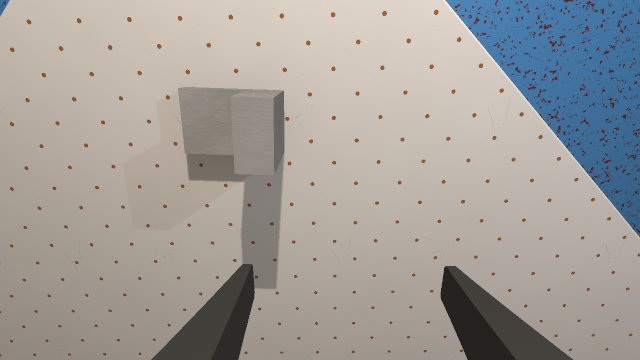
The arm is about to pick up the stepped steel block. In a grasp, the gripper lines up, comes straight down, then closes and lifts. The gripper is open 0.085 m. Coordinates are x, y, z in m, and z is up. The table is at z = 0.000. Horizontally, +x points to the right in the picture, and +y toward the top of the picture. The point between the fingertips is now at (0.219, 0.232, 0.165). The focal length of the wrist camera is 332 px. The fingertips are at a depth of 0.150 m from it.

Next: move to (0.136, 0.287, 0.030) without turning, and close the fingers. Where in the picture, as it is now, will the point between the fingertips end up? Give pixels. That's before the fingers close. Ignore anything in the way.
(232, 114)

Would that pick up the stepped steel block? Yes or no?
Yes
